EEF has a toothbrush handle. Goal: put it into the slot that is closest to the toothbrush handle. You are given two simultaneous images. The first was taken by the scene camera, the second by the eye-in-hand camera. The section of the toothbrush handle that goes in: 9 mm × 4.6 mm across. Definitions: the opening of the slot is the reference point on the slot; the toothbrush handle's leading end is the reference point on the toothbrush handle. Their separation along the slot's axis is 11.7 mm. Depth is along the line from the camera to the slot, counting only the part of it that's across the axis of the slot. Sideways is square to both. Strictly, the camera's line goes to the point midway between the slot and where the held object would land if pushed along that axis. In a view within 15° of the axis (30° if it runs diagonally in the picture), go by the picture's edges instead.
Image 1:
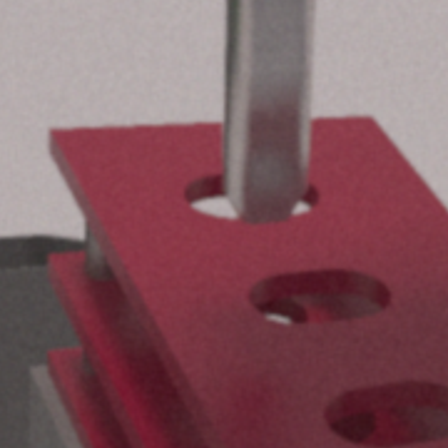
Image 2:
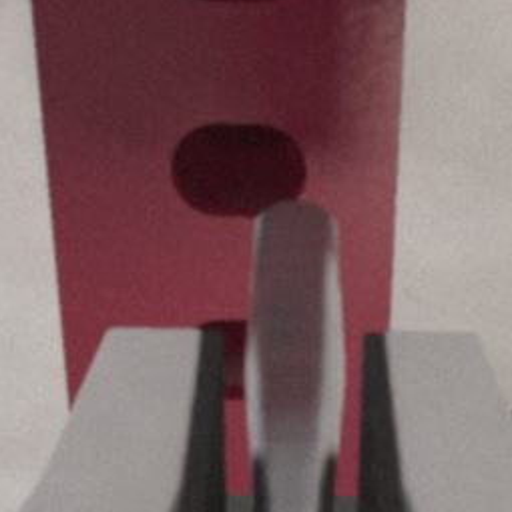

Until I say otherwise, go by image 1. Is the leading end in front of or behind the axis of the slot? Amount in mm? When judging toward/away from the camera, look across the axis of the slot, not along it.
3 mm in front
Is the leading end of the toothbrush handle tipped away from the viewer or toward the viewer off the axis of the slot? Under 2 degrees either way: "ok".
ok
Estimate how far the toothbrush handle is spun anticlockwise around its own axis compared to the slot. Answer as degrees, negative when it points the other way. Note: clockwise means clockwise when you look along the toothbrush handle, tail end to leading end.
0
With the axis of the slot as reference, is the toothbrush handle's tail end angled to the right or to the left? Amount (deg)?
2 degrees left
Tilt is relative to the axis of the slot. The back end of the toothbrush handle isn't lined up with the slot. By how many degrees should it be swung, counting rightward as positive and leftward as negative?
+2°
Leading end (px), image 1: [264, 217]
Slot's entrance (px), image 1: [321, 295]
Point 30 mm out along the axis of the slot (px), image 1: [342, 72]
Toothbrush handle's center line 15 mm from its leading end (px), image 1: [268, 100]
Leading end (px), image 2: [296, 212]
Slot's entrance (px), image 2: [238, 171]
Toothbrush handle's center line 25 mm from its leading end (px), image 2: [295, 321]
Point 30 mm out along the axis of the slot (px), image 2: [217, 285]
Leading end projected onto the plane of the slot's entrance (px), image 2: [300, 172]
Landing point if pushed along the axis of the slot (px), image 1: [258, 302]
